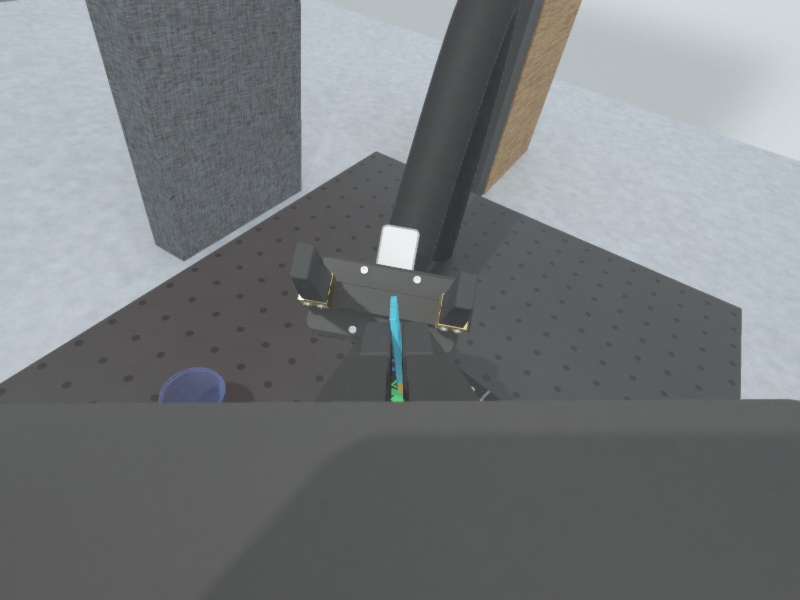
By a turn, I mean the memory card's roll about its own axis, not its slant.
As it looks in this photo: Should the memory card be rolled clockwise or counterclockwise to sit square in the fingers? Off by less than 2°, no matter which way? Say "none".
Clockwise

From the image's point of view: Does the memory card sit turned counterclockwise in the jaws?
Yes

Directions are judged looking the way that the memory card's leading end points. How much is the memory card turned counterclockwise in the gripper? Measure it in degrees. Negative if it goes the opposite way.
6
